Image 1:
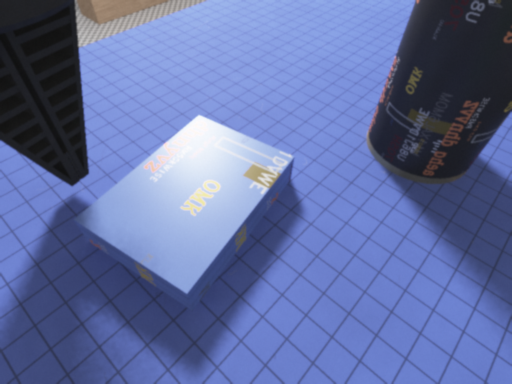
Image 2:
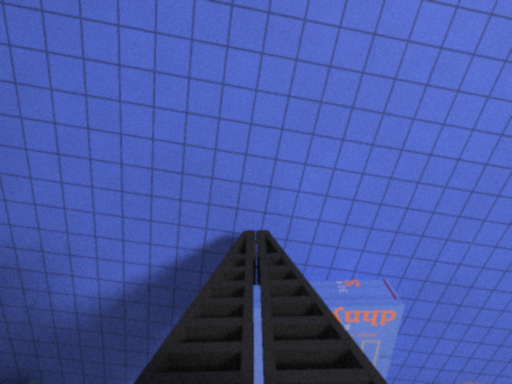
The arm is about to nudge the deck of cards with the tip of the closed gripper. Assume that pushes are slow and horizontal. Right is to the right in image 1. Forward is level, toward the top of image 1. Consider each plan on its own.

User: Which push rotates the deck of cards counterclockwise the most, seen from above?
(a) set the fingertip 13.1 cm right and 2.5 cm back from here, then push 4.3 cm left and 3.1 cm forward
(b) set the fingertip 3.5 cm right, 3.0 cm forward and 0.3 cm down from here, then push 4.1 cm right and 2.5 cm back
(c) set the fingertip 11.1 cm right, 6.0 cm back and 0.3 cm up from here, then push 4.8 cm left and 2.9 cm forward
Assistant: (a)

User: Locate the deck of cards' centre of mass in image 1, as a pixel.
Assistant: [196, 196]
